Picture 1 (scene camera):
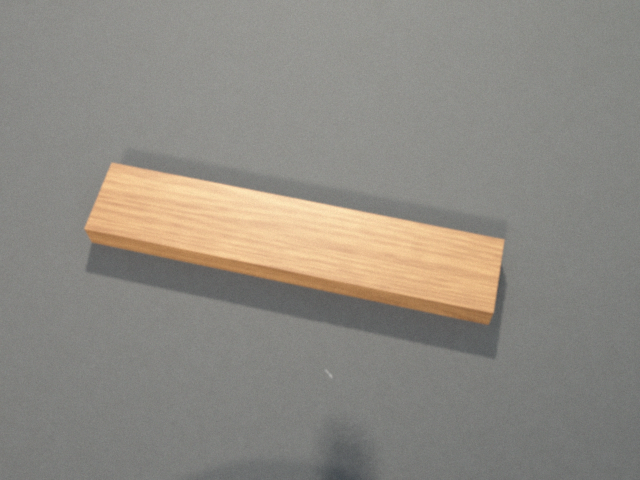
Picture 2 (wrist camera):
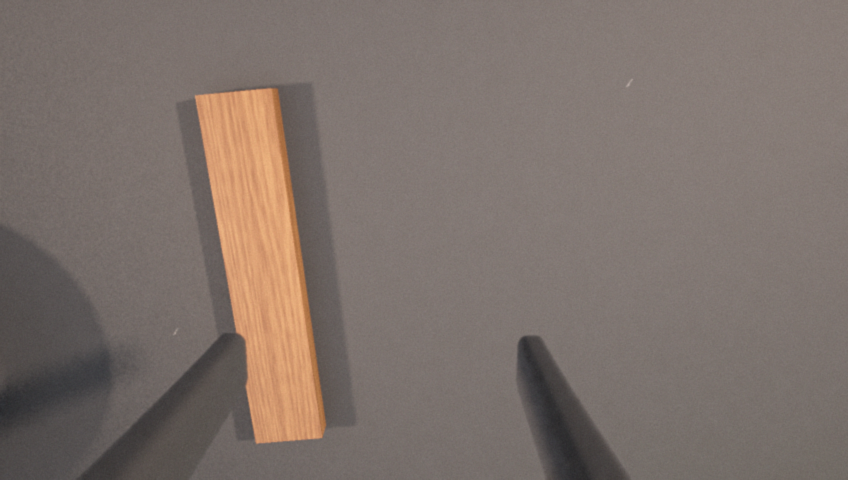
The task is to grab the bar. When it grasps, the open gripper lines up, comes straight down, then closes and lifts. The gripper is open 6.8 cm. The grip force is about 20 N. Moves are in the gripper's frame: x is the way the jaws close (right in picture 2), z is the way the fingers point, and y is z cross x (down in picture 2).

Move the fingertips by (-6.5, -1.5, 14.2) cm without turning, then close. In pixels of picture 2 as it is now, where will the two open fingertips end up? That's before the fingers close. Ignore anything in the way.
(191, 201) and (335, 202)

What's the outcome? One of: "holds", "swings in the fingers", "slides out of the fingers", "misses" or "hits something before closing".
holds

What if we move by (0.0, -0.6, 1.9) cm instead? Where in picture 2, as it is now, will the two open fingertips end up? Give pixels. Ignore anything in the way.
(264, 309) and (508, 311)

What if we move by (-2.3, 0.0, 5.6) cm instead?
(226, 288) and (425, 290)

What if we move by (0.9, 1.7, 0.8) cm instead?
(292, 404) and (543, 406)

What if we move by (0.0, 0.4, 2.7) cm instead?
(273, 333) and (502, 335)

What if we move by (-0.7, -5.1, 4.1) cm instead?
(252, 141) and (480, 143)

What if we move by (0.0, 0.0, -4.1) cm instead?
(185, 452) and (549, 455)

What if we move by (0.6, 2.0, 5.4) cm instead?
(311, 348) and (507, 349)
